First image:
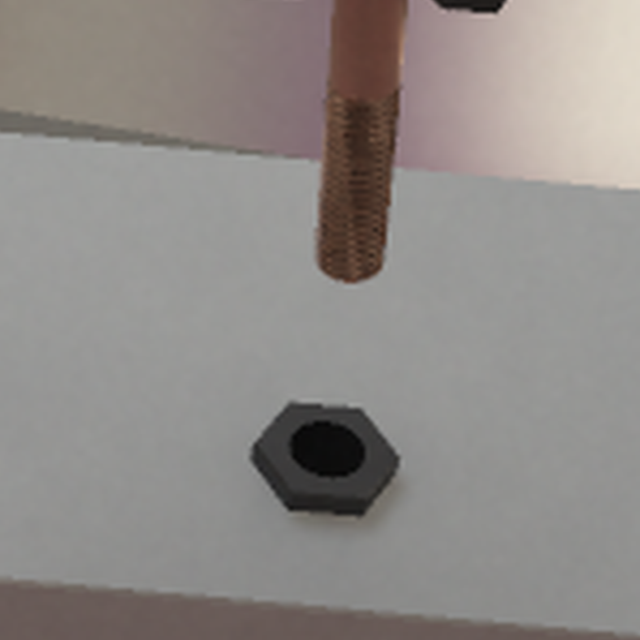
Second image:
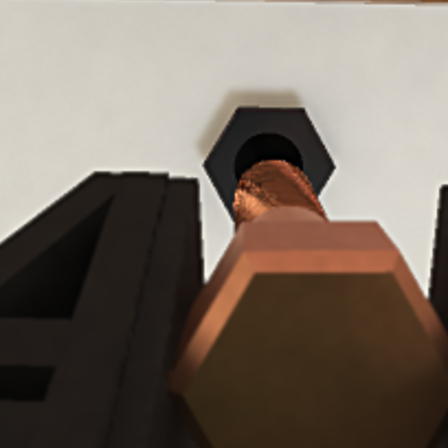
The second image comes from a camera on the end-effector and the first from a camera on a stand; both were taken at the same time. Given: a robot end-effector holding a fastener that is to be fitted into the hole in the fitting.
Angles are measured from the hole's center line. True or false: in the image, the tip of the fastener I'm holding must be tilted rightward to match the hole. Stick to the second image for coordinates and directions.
True

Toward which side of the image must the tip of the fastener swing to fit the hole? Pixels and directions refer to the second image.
Right

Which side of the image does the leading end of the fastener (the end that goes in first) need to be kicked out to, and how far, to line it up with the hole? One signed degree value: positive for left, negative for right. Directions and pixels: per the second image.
-5°

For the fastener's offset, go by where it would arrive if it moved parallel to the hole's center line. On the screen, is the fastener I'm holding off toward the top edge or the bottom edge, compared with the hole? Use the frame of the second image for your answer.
top

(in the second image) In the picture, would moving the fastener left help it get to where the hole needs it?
Yes

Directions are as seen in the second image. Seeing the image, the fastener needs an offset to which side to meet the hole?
The left

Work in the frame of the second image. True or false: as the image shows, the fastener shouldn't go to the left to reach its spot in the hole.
False
